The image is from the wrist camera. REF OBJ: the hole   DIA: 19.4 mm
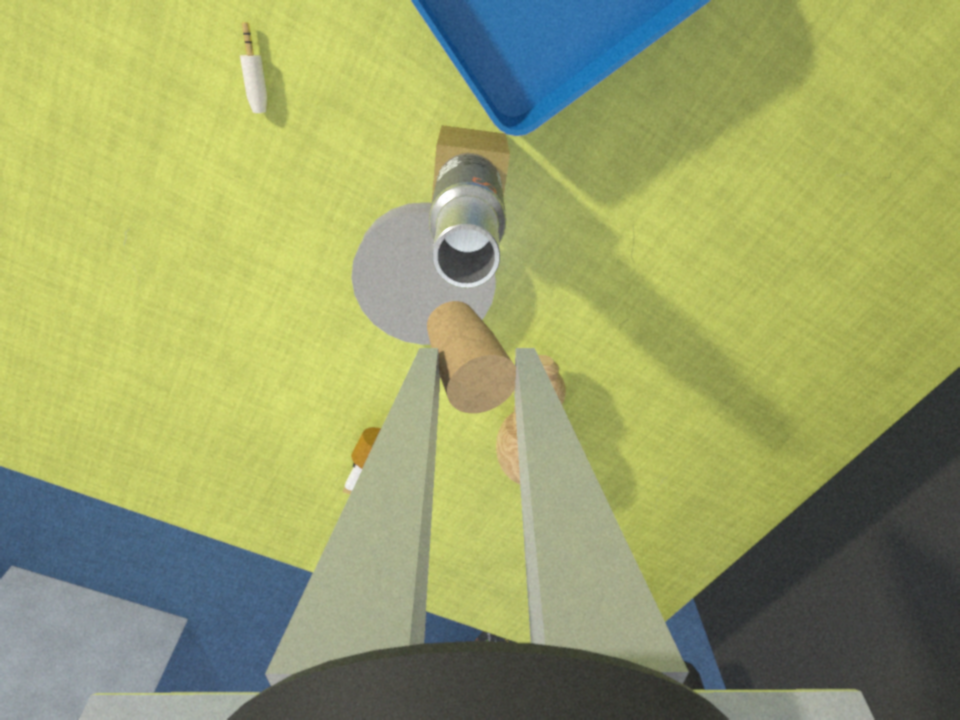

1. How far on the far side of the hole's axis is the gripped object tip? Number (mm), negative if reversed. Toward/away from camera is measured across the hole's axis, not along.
10
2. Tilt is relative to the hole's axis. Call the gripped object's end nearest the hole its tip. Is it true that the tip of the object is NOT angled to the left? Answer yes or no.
no
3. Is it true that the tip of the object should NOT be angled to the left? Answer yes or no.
yes
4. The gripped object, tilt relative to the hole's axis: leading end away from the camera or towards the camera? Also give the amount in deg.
6° towards
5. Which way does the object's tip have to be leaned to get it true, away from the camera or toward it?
Away
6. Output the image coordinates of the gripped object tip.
(451, 322)
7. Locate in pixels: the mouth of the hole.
(466, 257)
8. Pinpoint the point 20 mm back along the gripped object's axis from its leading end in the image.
(471, 362)
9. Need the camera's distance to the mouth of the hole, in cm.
20.2 cm
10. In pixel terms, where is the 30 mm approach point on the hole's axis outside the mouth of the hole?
(464, 295)
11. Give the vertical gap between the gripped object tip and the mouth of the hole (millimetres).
29
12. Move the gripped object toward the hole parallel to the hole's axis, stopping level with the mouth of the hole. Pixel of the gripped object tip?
(454, 282)
